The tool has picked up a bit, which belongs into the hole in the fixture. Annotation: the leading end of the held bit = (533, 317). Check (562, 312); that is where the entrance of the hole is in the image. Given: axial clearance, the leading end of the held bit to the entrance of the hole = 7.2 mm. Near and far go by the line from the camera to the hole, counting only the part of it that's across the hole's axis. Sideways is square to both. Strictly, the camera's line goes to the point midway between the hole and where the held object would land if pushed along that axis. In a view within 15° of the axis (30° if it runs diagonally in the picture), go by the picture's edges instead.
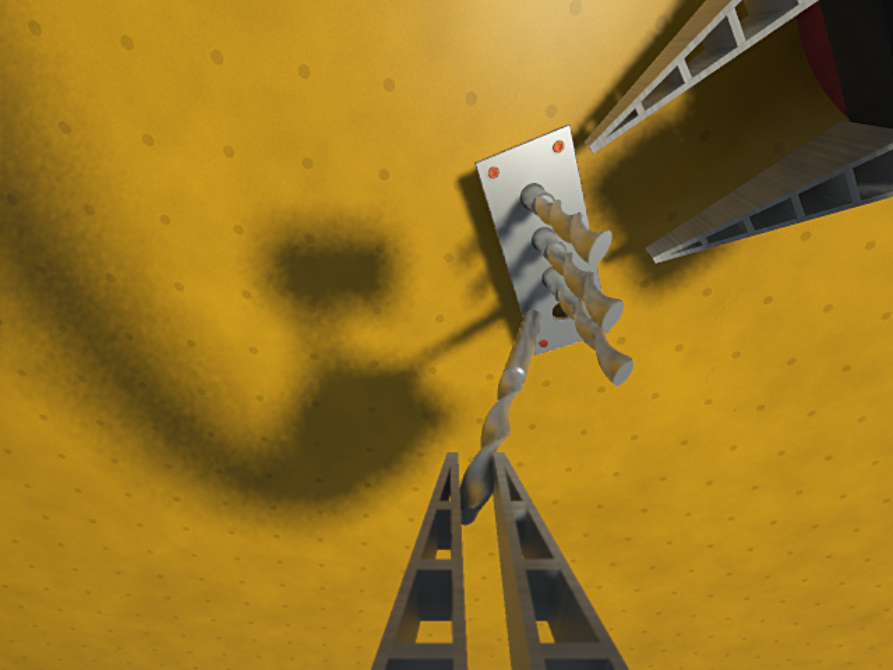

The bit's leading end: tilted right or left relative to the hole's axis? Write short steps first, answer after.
Leading end at (533, 317)
50 mm back along its center line: (509, 389)
If it were straight, that would be at (566, 387)
The difference has a component of 50.9 px left
At about 3.18 px/mm, that's 50.9 / 3.18 = 16.0 mm
Its back end leans asin(16.0 / 50) = 19° that way, so its leading end points right
Answer: Right
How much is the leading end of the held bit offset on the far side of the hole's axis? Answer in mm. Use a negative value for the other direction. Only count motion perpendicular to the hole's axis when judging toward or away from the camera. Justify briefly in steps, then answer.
Leading end at (533, 317), hole at (562, 312)
Gap along the axis ≈ 7.2 mm
Pushed straight in, it lands at (530, 310)
Its miss has a component of 16.4 px toward the camera
Scale that way ≈ 1.98 px/mm
Offset = 16.4 / 1.98 = 8.3 mm
Answer: -8.3
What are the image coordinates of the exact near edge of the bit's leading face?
(530, 311)
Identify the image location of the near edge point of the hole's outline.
(558, 304)
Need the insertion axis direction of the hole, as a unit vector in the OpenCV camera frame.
[0.00, -0.48, 0.88]
